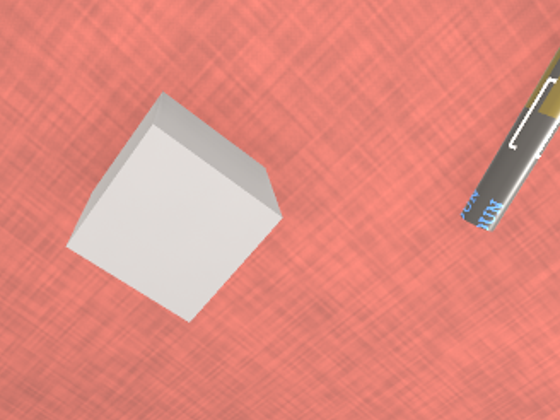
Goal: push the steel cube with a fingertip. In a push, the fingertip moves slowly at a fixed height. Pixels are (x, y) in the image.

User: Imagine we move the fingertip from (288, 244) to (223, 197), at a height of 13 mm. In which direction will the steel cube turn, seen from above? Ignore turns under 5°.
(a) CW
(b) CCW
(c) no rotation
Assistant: b
